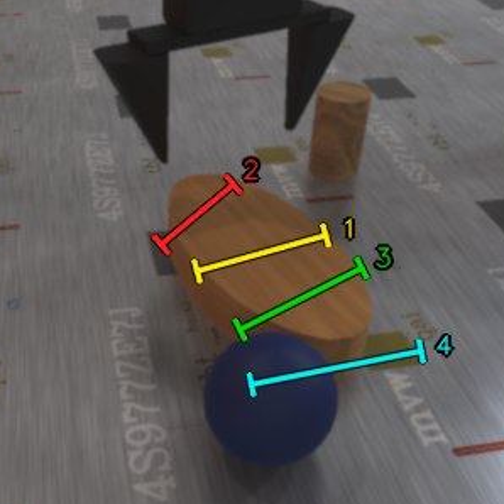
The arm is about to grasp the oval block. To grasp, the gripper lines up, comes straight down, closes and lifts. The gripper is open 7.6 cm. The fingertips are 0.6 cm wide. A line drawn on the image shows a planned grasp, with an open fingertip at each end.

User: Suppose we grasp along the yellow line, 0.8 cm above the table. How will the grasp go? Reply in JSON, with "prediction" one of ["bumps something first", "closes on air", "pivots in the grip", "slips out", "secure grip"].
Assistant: {"prediction": "bumps something first"}
